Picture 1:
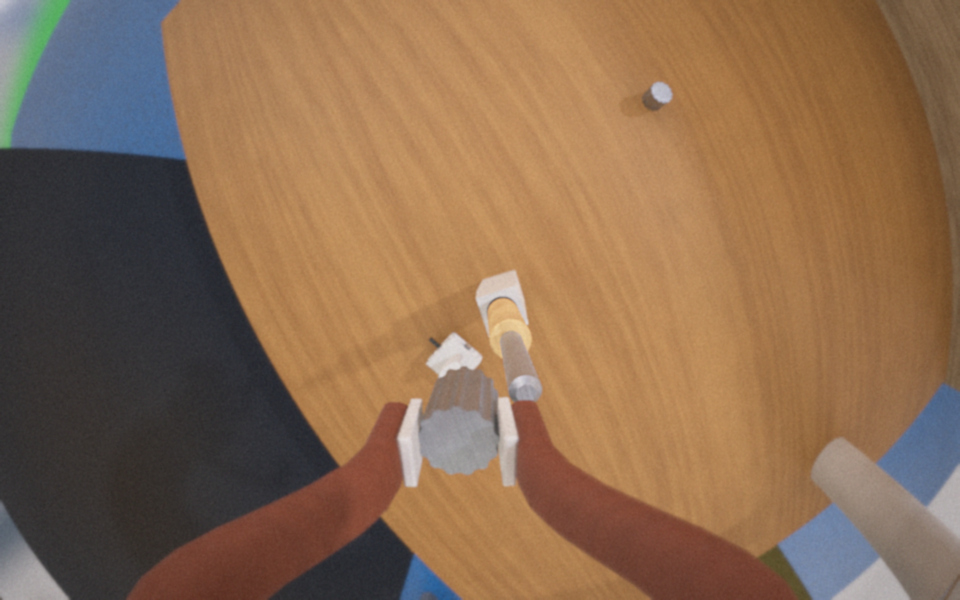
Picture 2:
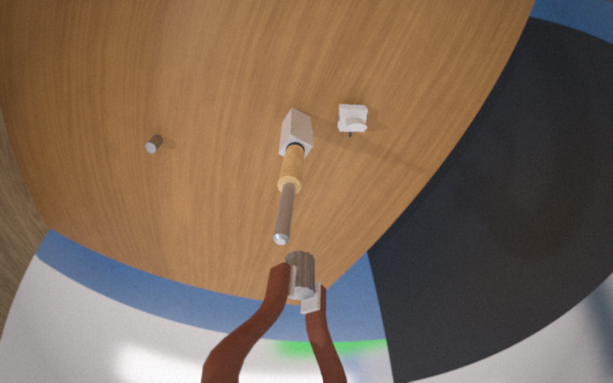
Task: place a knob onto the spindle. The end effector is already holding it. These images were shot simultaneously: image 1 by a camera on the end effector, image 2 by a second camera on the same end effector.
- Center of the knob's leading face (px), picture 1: (465, 396)
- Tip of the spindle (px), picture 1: (526, 393)
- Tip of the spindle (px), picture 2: (280, 241)
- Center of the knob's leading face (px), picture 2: (299, 259)
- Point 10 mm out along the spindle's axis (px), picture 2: (278, 257)
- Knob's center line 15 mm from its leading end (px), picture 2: (298, 282)
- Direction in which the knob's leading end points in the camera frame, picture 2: [0.01, -0.63, 0.77]
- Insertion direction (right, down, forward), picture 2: [0.04, -0.62, 0.79]
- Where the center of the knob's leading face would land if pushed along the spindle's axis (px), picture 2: (299, 255)
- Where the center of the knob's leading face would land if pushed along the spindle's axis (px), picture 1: (465, 392)
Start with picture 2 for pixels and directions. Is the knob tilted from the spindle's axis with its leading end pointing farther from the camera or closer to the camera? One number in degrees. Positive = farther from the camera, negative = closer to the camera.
-1
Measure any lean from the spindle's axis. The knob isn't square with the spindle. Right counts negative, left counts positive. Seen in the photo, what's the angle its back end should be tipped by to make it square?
2°
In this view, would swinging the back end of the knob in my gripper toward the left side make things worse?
No
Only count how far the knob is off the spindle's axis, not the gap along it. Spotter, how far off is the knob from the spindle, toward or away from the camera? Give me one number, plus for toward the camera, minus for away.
-10.8 mm
